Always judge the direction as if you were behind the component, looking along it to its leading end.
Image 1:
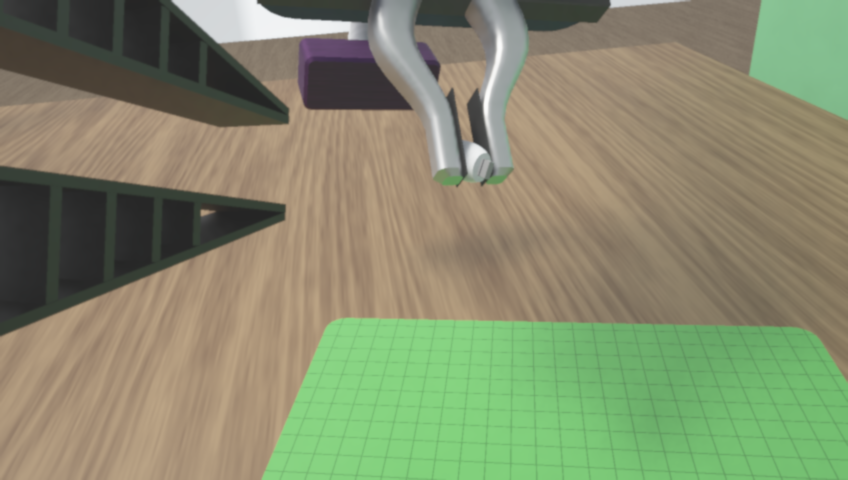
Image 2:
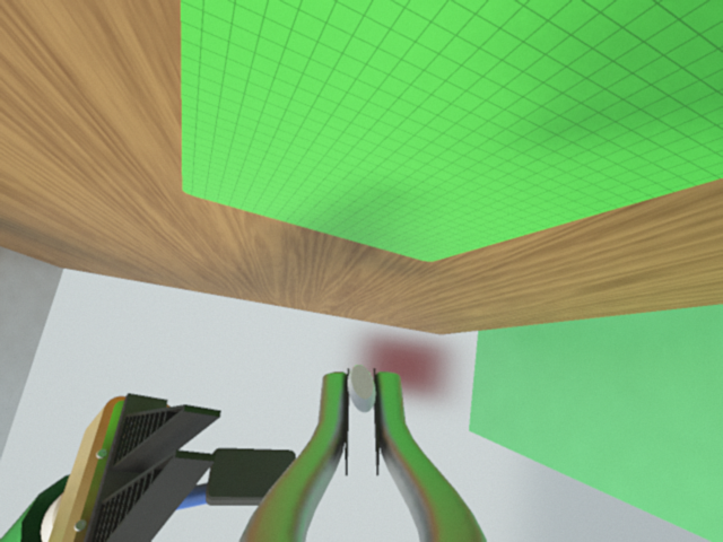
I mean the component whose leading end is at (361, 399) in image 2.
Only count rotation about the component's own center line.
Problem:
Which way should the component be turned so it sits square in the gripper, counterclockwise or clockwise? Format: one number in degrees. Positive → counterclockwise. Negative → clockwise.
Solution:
-16
